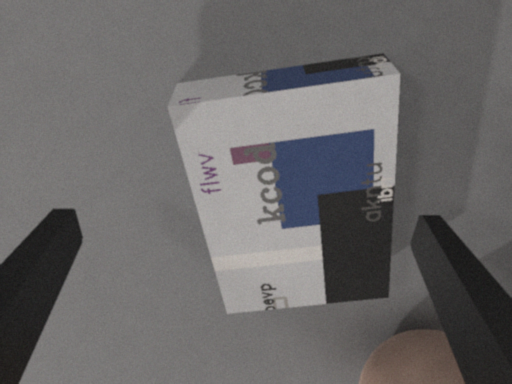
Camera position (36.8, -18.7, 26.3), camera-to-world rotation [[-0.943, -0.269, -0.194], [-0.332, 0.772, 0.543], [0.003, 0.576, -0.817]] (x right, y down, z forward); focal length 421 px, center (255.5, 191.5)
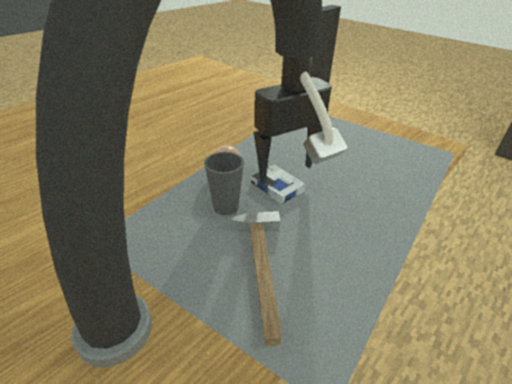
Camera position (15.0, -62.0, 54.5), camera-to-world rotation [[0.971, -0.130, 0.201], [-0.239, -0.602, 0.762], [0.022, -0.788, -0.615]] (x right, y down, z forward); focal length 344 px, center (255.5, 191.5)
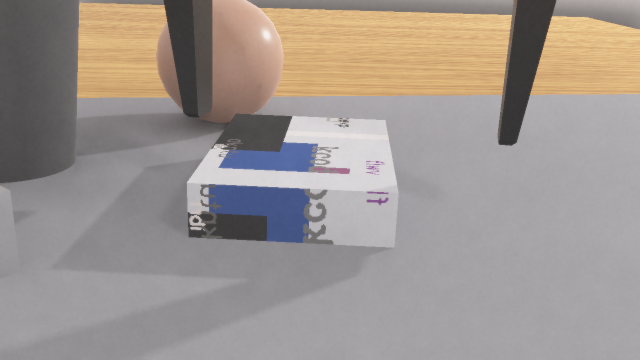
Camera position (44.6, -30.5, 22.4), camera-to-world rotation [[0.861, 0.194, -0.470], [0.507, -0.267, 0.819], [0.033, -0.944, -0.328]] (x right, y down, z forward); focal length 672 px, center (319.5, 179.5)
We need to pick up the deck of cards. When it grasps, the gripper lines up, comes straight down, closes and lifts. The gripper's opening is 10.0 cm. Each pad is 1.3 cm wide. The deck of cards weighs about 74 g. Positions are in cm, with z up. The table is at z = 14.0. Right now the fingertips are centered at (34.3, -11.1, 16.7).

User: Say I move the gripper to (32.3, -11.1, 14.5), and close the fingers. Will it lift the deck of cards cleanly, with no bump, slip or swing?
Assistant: Yes

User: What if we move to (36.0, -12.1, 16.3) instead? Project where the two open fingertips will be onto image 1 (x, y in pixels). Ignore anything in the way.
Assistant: (28, 171) and (379, 178)
